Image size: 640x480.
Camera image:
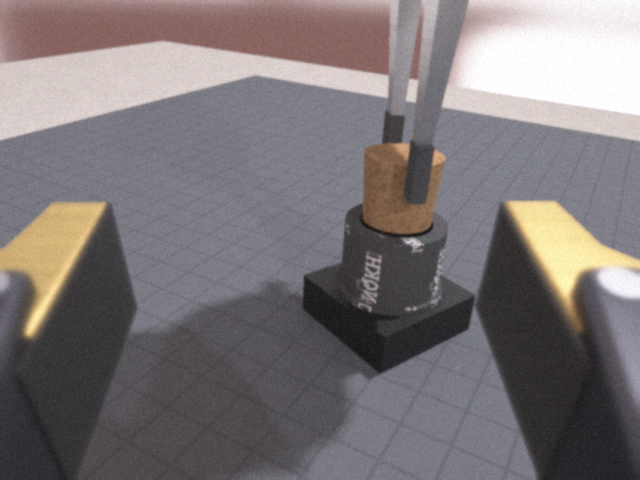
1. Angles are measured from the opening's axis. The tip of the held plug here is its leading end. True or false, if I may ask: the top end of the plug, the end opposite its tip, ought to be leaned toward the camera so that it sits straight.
True
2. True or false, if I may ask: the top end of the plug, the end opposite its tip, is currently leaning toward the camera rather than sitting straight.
False
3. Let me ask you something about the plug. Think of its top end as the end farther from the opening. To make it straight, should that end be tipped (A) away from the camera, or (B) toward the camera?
B
